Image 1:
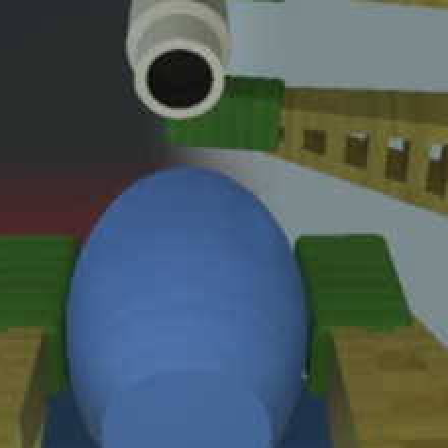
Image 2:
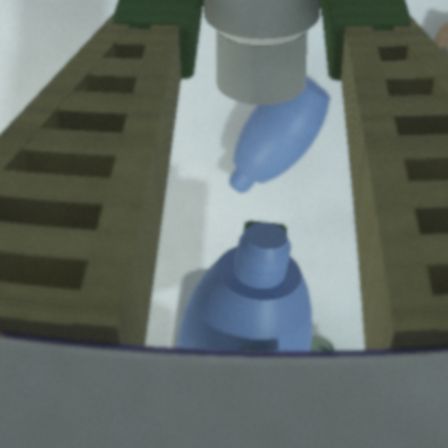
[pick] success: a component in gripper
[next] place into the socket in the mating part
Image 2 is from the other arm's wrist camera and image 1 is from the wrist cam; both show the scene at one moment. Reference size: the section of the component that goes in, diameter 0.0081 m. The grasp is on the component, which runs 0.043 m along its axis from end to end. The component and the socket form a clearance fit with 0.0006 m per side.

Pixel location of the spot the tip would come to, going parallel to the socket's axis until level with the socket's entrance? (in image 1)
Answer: [186, 87]
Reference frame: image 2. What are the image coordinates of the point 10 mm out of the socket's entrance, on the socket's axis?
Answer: [260, 143]
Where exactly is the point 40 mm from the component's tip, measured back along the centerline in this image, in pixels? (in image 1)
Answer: [186, 414]
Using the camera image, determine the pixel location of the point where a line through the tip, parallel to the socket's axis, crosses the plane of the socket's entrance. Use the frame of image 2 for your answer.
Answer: [270, 85]
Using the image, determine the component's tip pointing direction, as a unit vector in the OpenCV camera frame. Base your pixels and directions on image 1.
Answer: [0.06, -0.41, 0.91]
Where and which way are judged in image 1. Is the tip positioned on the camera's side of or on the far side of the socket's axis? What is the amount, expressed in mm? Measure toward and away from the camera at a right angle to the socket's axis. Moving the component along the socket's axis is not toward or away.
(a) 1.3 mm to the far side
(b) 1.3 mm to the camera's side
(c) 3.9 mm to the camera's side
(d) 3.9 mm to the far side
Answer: a
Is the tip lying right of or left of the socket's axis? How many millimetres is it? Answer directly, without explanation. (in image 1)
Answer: right, 0.9 mm
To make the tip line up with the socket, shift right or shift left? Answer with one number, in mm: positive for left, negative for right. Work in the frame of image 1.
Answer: 0.9
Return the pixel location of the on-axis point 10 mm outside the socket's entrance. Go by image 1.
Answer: [179, 115]
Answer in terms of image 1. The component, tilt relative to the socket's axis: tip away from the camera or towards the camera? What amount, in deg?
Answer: away, 7 degrees
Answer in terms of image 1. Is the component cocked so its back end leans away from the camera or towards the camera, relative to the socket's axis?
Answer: towards
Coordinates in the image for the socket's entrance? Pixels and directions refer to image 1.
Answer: [179, 79]
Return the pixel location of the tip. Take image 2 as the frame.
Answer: [266, 235]
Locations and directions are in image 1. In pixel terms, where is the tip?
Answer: [187, 193]
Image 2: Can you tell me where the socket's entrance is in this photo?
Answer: [261, 82]
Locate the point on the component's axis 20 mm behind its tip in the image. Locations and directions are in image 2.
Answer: [248, 324]
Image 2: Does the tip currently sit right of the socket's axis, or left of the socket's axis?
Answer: right
